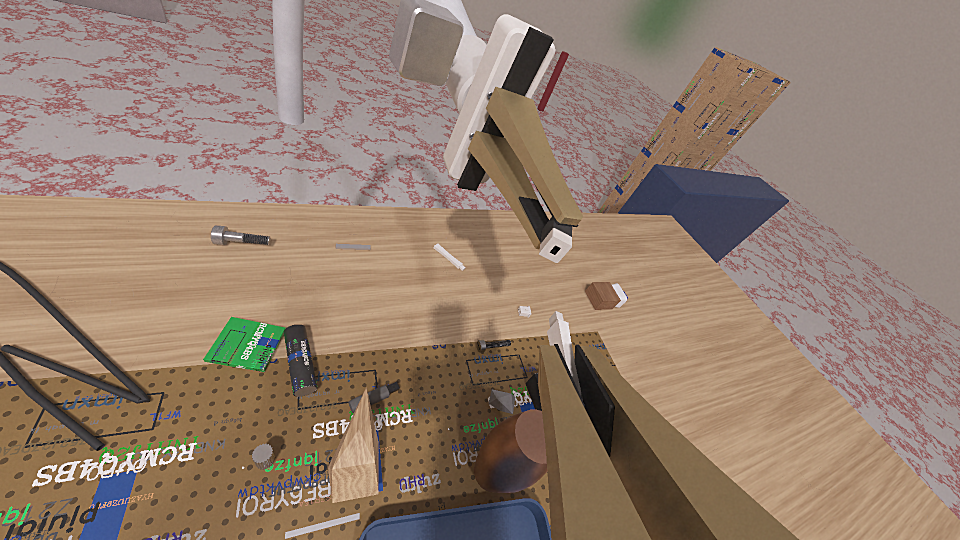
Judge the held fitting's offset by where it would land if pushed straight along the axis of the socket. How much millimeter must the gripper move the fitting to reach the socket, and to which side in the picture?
2.2 mm to the left
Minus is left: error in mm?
2.2 mm
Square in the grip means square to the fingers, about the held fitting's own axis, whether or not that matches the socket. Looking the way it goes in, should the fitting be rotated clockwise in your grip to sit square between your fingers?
No
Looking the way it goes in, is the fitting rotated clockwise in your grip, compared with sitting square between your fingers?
Yes
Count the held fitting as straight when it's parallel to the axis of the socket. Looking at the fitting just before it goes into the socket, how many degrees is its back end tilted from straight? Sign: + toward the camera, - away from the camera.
+5°
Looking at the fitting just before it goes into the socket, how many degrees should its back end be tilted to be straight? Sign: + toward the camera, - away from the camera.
-5°
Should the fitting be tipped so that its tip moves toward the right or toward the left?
Its tip should move toward the right.
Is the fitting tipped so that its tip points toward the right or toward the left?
Its tip points toward the left.
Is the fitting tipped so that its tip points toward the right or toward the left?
Its tip points toward the left.
